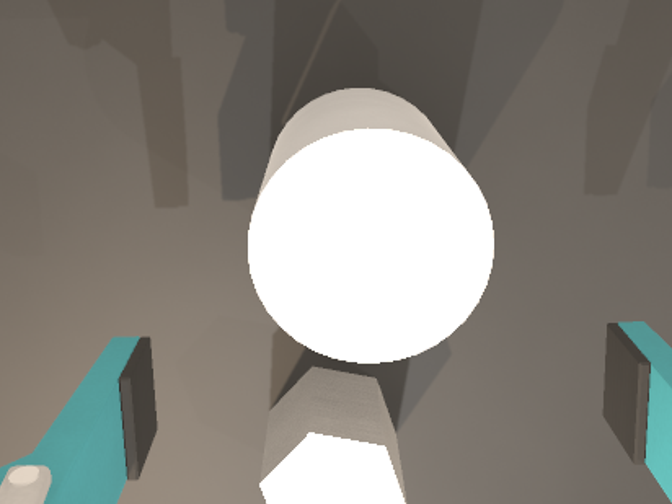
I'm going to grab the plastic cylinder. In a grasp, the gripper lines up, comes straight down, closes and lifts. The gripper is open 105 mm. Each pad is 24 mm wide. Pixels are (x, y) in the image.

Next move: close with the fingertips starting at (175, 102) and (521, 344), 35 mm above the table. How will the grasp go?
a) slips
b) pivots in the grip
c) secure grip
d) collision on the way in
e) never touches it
c
